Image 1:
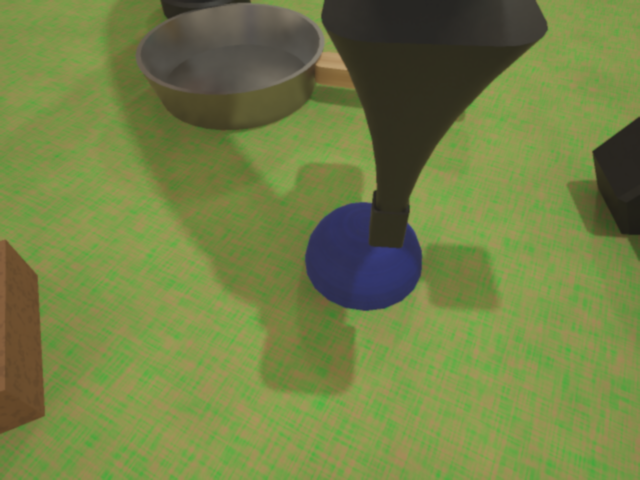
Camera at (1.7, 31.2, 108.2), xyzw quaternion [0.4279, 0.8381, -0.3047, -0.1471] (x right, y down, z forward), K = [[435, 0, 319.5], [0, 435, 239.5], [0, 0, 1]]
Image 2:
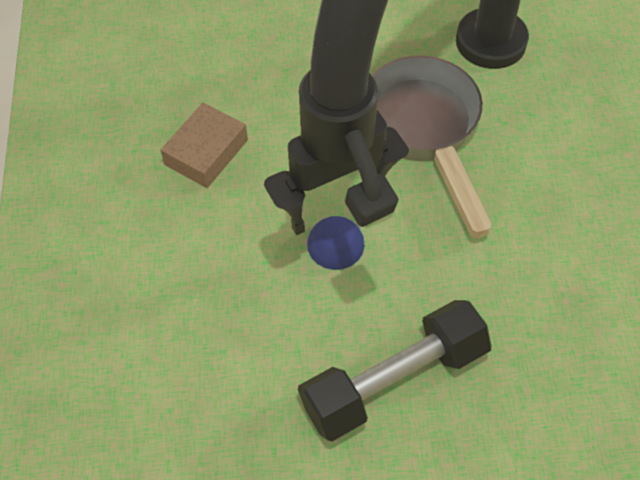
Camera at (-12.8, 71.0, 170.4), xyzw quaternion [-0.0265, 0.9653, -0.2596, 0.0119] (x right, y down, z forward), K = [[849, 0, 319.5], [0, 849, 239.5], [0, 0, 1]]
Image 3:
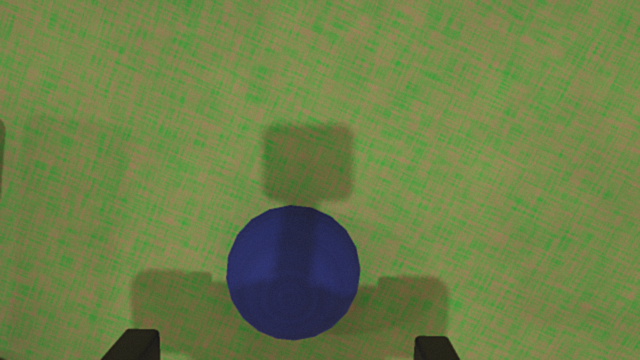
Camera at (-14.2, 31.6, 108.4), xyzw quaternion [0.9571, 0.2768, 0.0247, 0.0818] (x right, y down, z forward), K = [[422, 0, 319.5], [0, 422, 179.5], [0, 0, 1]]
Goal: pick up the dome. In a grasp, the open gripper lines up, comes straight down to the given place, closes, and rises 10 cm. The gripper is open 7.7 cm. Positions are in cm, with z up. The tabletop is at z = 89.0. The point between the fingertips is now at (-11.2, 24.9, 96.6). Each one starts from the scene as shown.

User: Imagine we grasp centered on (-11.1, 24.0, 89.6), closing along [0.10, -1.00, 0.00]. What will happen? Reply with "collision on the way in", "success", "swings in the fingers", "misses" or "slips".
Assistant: success

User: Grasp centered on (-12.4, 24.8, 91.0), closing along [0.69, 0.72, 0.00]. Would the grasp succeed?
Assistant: No

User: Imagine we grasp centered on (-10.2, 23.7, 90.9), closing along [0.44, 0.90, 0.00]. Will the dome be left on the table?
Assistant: Yes.
